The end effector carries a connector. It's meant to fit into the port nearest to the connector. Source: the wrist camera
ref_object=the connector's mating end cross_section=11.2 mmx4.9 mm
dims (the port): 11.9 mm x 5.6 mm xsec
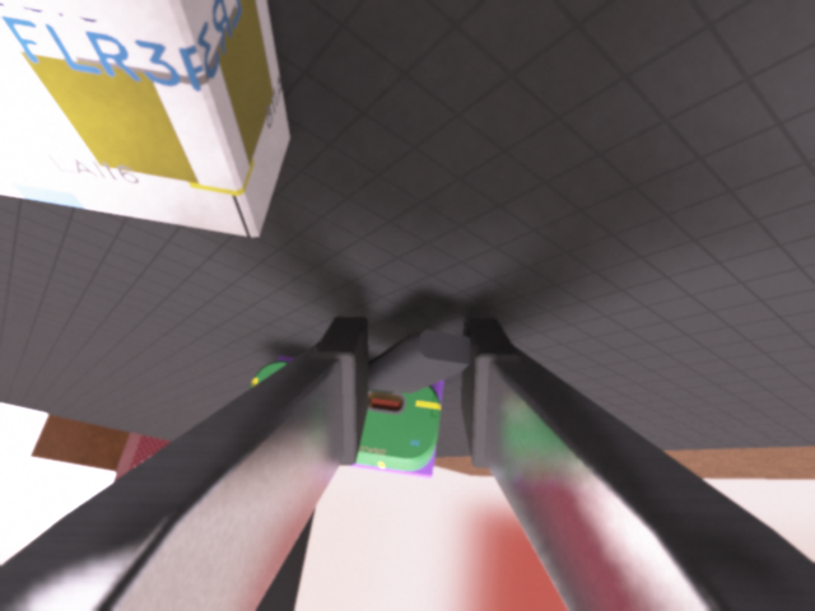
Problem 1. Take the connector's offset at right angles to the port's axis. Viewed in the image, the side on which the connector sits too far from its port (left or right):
Left
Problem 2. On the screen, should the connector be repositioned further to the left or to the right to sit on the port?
It should be repositioned further to the right.
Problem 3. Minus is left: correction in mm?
1.2 mm
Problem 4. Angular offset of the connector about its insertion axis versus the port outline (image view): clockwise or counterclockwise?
counterclockwise
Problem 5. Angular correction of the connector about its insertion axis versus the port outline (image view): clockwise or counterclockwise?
clockwise
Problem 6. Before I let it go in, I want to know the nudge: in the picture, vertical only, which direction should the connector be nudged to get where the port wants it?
Down
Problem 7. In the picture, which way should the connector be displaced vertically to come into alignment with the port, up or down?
Down
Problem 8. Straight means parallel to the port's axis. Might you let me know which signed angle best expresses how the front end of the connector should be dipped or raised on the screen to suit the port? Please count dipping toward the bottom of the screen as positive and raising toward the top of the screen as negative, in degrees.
+3°
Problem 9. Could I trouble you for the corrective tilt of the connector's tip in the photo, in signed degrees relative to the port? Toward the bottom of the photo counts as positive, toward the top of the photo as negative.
+3°
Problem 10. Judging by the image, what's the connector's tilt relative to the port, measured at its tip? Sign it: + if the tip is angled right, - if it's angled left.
-25°
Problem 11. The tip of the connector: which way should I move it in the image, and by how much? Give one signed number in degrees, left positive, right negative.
-25°
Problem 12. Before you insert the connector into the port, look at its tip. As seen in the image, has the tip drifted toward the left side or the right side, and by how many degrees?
The left side, 25 degrees
